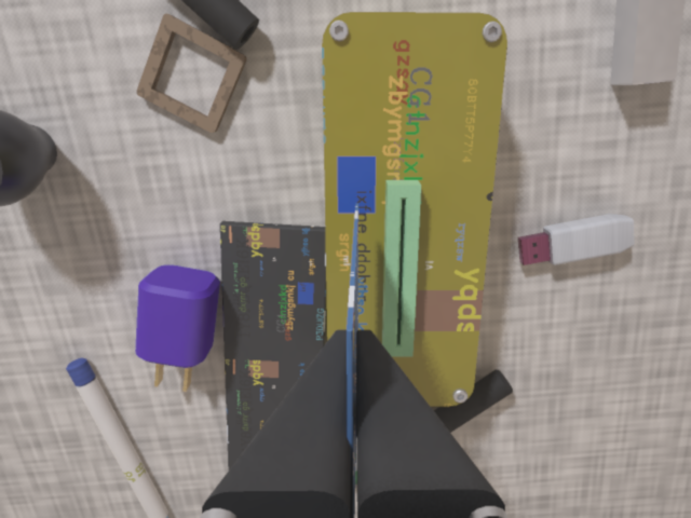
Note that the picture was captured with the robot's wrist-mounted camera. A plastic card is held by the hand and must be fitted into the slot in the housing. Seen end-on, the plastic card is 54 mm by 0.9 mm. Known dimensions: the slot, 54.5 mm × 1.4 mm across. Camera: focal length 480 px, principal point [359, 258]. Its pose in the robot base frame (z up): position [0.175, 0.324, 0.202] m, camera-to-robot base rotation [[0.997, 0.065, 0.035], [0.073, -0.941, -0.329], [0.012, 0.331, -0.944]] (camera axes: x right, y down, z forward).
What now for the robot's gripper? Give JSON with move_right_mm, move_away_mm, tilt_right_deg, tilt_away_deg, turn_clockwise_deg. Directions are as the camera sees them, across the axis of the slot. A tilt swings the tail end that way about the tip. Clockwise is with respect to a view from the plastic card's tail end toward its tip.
{"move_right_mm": 15.2, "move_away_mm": 2.2, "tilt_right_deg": 1, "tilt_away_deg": 0, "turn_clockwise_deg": 0}

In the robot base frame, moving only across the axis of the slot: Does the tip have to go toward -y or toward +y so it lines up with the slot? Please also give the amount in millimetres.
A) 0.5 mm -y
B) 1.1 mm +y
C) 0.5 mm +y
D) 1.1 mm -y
B

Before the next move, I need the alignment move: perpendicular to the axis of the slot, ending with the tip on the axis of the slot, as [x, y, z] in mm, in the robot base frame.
[15.3, 1.1, 0.0]

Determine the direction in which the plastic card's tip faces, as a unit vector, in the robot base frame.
[0.02, 0.00, -1.00]

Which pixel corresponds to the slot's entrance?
[401, 276]

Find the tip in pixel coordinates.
[357, 282]

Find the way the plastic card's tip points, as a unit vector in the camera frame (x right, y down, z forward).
[0.01, -0.33, 0.94]

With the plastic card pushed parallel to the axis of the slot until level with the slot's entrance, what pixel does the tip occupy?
[357, 276]
